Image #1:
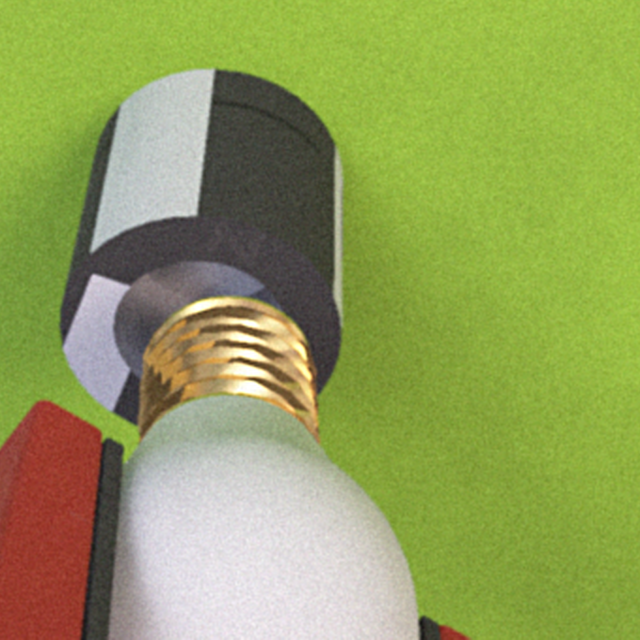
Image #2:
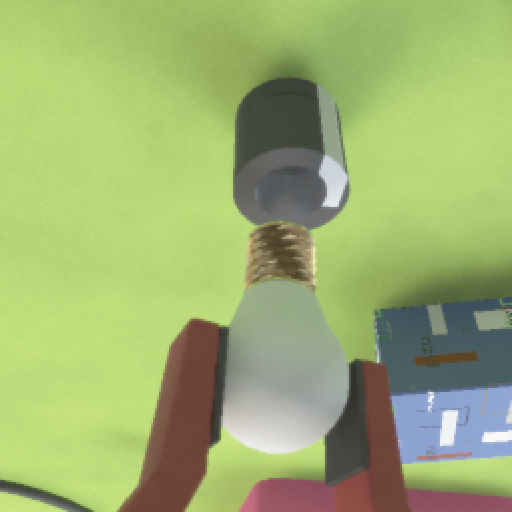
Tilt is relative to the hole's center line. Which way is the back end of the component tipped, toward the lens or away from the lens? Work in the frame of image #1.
Toward the lens
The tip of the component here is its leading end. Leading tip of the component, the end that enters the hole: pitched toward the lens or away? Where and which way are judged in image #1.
Away
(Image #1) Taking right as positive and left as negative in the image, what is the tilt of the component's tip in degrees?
-3°
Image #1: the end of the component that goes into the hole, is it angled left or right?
left
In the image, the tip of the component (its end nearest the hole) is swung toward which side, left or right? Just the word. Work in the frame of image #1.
left
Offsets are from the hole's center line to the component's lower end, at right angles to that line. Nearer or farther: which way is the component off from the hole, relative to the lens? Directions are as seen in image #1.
Nearer
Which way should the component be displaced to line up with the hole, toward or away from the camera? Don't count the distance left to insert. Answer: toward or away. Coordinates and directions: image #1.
away
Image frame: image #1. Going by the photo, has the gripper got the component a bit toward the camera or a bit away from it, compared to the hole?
A bit toward the camera, 4.3 mm.
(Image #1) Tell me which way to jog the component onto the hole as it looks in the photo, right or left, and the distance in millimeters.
Left, 2.6 millimeters
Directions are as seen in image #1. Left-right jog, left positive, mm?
2.6 mm
